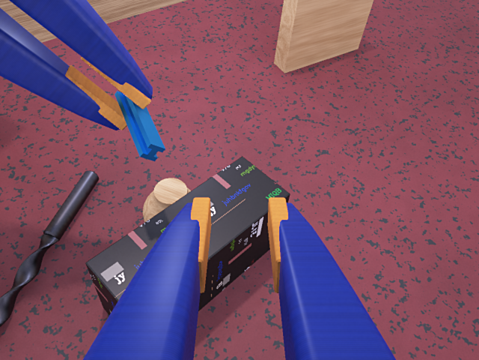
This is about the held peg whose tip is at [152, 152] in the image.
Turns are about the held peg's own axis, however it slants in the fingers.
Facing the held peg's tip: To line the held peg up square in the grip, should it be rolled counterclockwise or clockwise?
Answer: Clockwise
